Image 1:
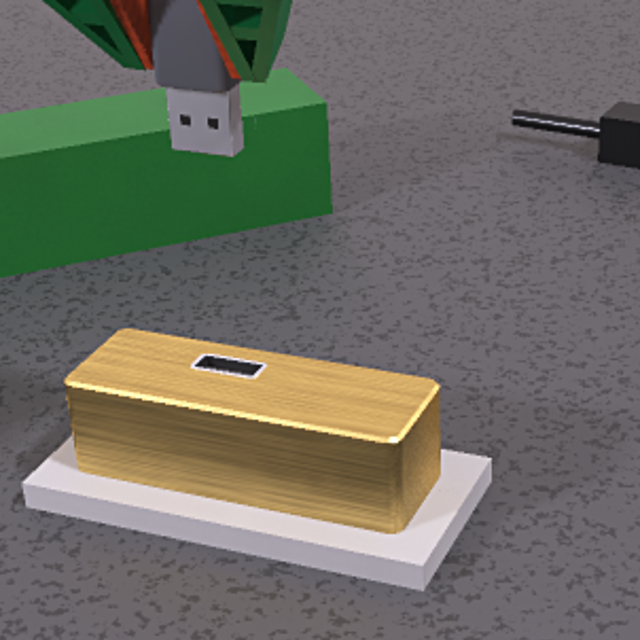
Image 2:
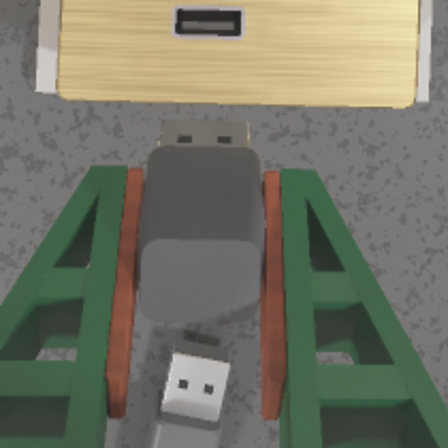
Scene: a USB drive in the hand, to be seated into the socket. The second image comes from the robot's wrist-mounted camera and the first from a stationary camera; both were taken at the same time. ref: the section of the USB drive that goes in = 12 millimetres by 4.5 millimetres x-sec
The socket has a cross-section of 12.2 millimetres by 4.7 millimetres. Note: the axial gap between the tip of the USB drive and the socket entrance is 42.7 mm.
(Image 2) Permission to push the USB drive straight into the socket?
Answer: Yes. It's lined up and straight, so guide it straight in.

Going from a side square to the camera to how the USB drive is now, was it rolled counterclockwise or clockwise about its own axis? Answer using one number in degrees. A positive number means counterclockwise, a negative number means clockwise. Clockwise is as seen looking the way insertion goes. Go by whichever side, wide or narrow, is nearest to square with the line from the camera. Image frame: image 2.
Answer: -0.8

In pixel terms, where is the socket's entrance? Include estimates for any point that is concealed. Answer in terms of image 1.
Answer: (228, 365)

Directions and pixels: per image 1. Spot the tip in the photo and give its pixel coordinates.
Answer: (208, 149)

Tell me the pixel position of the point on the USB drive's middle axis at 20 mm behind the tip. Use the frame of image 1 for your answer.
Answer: (197, 34)

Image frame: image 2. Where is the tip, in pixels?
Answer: (204, 135)

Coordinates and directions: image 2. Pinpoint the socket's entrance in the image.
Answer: (208, 22)

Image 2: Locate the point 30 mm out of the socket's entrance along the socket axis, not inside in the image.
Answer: (206, 94)

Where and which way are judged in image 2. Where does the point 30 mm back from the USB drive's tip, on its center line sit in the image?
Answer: (200, 275)

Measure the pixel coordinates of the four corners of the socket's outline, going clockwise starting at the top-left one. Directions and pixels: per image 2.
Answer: (176, 8), (241, 10), (240, 36), (174, 34)

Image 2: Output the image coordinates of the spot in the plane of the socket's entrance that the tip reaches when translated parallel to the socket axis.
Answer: (208, 22)

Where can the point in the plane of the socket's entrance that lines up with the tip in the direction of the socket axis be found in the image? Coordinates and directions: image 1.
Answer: (228, 365)

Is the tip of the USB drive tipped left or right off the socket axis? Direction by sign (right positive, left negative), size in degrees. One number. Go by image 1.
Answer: +0.1
